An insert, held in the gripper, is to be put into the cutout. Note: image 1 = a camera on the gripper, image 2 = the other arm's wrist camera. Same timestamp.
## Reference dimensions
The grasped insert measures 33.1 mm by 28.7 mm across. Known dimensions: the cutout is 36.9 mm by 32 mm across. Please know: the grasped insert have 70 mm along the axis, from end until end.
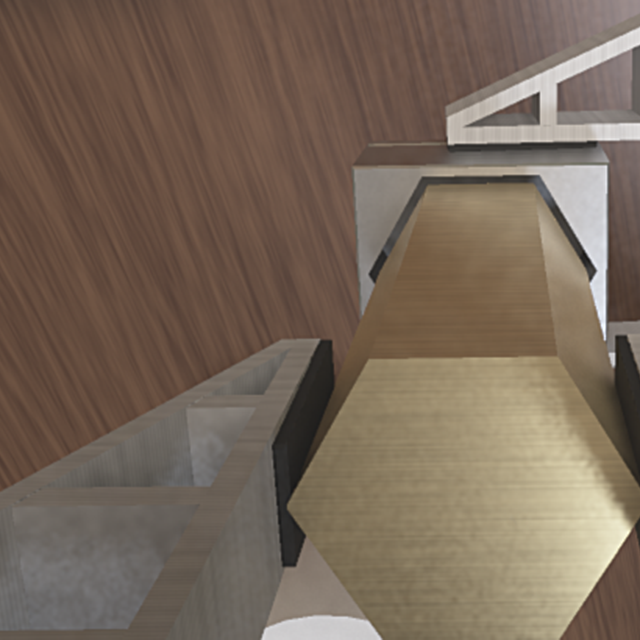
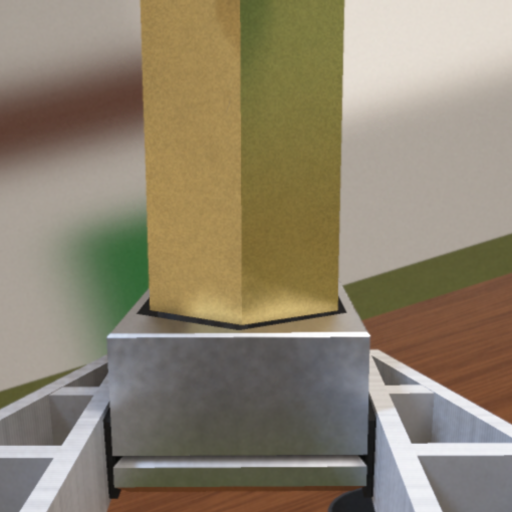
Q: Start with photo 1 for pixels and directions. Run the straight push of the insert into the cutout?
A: Yes. It's lined up and straight, so push it straight in.
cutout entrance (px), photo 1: (482,272)
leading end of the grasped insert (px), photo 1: (482,271)
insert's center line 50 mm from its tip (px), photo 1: (473,407)
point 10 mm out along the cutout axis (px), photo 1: (481,293)
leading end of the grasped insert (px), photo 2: (245,297)
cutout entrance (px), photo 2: (243,299)
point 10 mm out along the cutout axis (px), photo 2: (243,239)
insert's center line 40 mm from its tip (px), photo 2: (244,45)
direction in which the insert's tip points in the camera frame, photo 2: [0.00, 0.98, 0.18]
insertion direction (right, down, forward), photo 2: [0.00, 0.98, 0.18]
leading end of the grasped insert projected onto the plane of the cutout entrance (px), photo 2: (245,299)
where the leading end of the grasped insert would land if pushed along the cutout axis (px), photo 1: (482,270)
